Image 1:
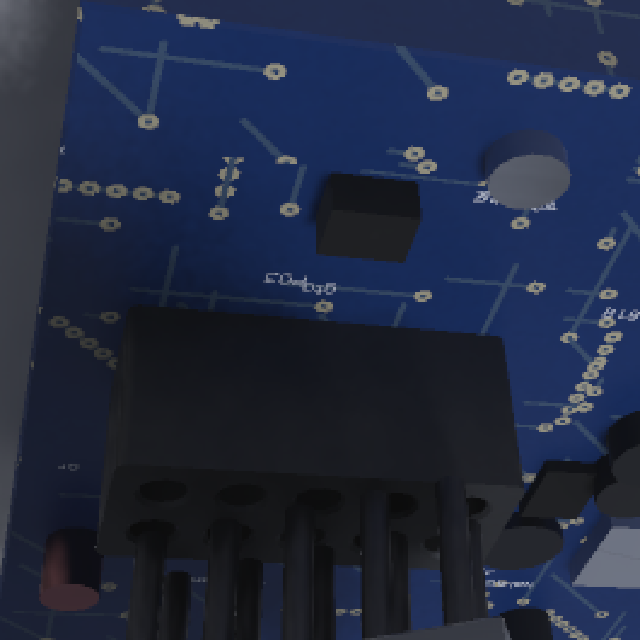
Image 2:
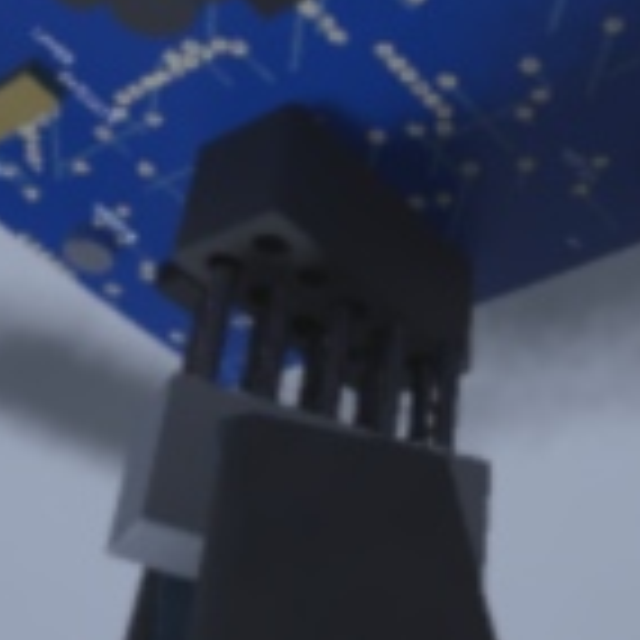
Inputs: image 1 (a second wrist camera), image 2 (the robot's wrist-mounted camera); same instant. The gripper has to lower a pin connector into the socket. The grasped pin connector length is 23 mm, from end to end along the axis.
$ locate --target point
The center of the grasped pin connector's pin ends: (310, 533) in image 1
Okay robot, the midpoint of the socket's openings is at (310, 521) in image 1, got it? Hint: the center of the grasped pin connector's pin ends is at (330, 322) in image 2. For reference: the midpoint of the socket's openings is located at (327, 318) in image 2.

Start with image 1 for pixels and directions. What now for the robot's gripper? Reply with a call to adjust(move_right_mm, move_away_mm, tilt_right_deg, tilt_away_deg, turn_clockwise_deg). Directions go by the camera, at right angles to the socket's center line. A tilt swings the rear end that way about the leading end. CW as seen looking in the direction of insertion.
adjust(0.0, -0.5, 2, 5, 28)
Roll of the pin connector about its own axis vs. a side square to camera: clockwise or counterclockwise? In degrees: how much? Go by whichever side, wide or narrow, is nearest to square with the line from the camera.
counterclockwise, 16°
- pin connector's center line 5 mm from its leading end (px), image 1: (309, 602)
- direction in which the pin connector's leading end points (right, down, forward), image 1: [-0.07, -0.63, 0.77]
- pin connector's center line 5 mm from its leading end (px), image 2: (322, 374)
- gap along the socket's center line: 0.6 mm
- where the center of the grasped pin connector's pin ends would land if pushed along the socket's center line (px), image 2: (330, 316)
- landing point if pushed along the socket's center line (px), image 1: (310, 525)
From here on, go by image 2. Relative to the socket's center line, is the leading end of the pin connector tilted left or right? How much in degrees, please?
right, 1°
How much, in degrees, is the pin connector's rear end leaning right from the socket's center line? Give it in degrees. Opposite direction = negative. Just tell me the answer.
-1
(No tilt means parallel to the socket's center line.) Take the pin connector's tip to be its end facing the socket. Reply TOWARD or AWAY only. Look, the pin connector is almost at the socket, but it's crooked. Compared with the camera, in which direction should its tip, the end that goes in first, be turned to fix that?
AWAY
